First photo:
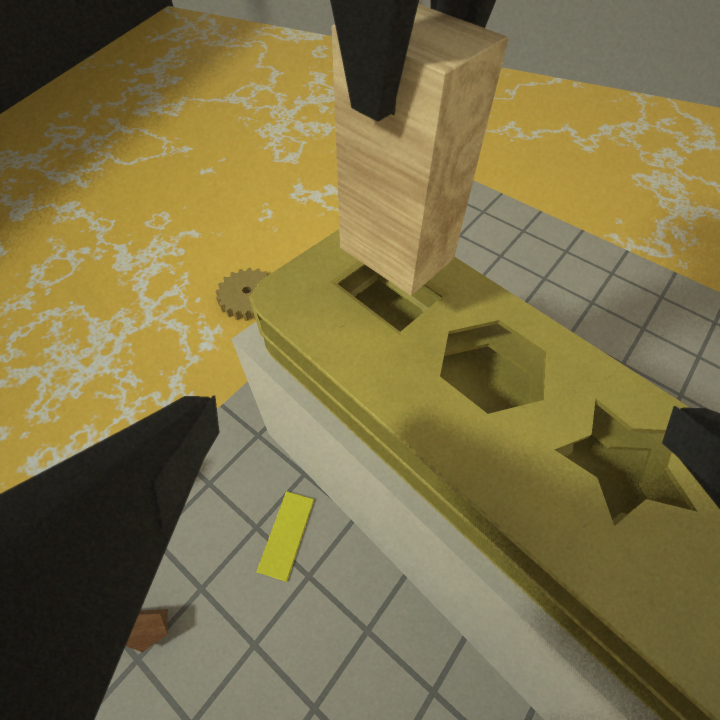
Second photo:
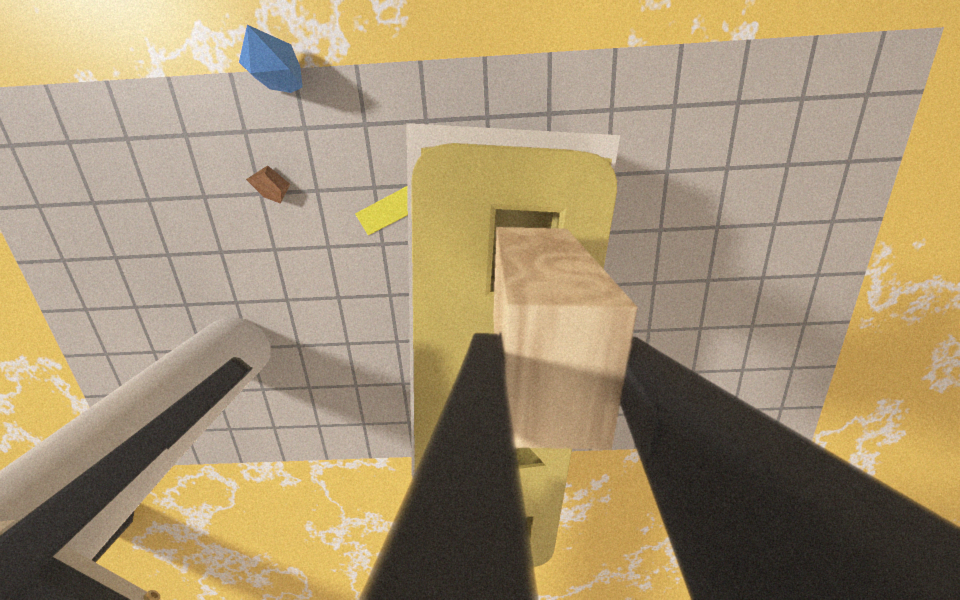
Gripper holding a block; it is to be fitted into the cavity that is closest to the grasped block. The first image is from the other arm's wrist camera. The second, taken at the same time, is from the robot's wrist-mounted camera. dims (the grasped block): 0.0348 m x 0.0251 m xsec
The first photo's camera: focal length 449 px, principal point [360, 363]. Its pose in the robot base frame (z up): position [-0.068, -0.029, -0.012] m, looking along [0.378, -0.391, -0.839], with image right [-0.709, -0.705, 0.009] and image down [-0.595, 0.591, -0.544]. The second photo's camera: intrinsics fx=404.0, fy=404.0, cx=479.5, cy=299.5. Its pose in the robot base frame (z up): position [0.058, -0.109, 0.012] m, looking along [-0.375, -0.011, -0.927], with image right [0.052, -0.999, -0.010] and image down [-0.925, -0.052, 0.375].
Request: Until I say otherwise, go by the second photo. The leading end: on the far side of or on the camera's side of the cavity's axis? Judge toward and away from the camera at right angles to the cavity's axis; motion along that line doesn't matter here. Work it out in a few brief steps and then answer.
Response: The second photo: leading end at [528, 274], cavity at [524, 254]
The first photo: leading end at [396, 253], cavity at [389, 287]
Let g be the gap along the axis, d the offset away from the second photo's camera, and s the offset to the right in the second photo
s ≈ -0.8 mm
In the second photo it looks 7.4 mm out along the axis: 0.29 g + 0.96 d + 0.01 s = 7.4
In the first photo it looks 12.8 mm out along the axis: 0.68 g - 0.2 d + 0.71 s = 12.8
Solving: g = 20.1 mm, d = 1.6 mm
So: far side
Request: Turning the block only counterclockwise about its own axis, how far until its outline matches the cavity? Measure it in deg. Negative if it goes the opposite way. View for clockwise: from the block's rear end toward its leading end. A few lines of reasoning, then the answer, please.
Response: Across its leading end, its midline runs from [495, 273] to [562, 274]
Matched to the cavity, that would run from [495, 272] to [562, 275]
So it's rolled about 2° counterclockwise
So: -2
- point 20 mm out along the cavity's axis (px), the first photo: [392, 251]
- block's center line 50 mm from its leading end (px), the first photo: [409, 121]
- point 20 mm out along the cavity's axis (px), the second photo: [529, 268]
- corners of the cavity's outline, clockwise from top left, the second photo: [495, 209], [560, 212], [550, 295], [490, 292]
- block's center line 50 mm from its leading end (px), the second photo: [548, 334]
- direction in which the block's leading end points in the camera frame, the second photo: [0.01, -0.38, 0.93]
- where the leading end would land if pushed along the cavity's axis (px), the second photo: [523, 258]
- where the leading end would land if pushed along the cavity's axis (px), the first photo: [392, 290]
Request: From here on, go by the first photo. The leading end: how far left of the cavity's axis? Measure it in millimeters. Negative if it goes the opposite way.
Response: -1.5
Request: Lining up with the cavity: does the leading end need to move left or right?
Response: left
